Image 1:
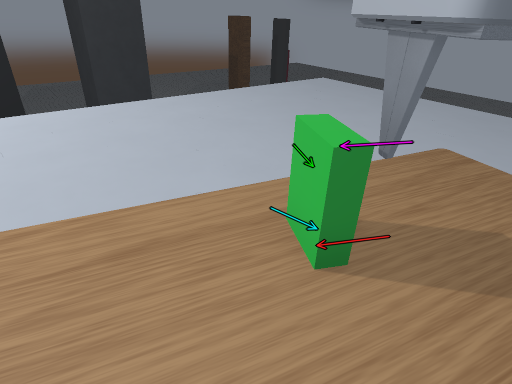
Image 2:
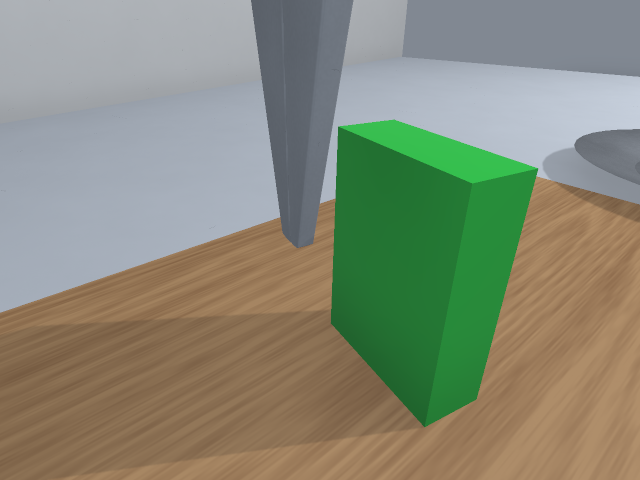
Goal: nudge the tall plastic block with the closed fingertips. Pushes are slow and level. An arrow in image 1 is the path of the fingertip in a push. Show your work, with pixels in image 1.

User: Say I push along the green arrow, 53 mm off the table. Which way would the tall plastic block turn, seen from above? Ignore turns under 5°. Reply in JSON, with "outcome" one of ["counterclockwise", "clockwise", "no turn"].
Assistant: Center of mass: [321, 189]
Path: [293, 144] to [313, 166]
The line of the push goes through the center of mass.
That leaves almost no lever to turn it.
Answer: {"outcome": "no turn"}
